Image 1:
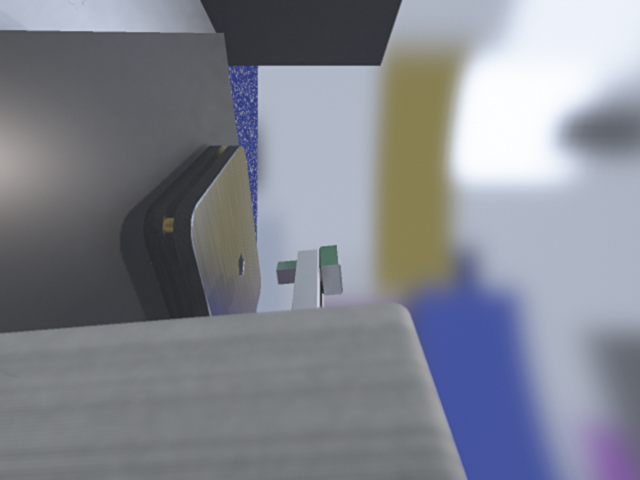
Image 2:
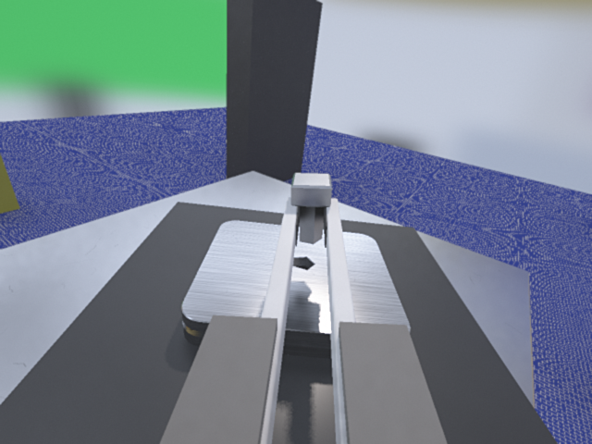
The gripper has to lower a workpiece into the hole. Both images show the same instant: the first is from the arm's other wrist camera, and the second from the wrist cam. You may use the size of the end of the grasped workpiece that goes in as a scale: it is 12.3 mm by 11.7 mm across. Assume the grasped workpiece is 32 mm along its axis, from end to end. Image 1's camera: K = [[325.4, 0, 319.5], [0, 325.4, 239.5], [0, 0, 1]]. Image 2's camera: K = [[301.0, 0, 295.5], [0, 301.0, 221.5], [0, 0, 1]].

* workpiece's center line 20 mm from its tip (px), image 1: [316, 271]

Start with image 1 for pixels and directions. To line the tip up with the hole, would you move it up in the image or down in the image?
up

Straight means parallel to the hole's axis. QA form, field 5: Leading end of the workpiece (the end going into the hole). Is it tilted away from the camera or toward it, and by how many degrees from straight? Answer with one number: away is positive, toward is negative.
3.4°

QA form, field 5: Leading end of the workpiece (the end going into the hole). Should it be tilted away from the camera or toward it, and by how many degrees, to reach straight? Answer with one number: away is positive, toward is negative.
-3.4°
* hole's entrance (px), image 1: [241, 265]
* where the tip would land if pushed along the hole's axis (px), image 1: [239, 274]
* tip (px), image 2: [309, 238]
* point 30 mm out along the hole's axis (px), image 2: [310, 216]
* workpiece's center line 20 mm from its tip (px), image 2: [310, 203]
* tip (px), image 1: [278, 274]
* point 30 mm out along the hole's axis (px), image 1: [297, 265]
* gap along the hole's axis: 20.3 mm

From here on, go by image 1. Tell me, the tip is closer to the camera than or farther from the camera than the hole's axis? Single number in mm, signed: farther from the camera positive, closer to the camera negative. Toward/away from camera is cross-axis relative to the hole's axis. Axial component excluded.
-4.6

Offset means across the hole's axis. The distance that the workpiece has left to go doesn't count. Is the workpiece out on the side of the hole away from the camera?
No
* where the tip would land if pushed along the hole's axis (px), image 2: [304, 269]
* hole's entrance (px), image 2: [303, 262]

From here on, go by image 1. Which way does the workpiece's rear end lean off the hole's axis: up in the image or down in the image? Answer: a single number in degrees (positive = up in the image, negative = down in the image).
5.1
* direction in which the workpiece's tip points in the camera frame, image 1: [-0.99, 0.09, 0.05]
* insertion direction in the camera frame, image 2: [-0.11, 0.87, 0.47]
